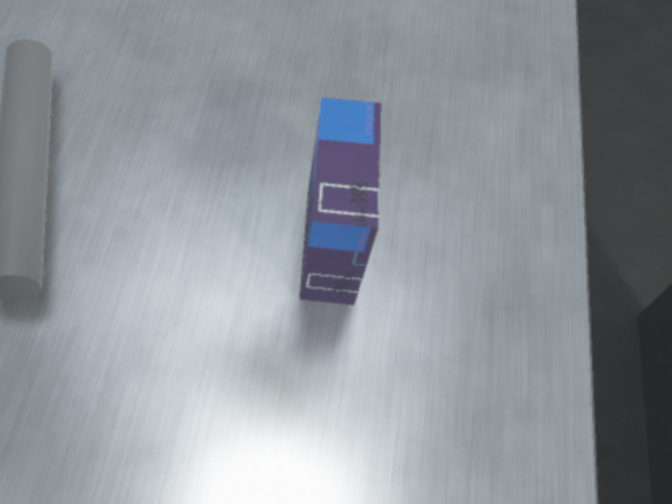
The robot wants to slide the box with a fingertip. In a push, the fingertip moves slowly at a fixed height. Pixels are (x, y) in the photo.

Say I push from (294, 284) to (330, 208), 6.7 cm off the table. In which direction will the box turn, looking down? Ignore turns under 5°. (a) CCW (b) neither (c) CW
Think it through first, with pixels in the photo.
In the photo, it goes mostly up.
The center of mass is at (338, 204). Projected to the push's height, it's at (343, 179).
The push's line passes through the center of mass.
Pushing up, through the center of mass, slides it with almost no turn.
Answer: b
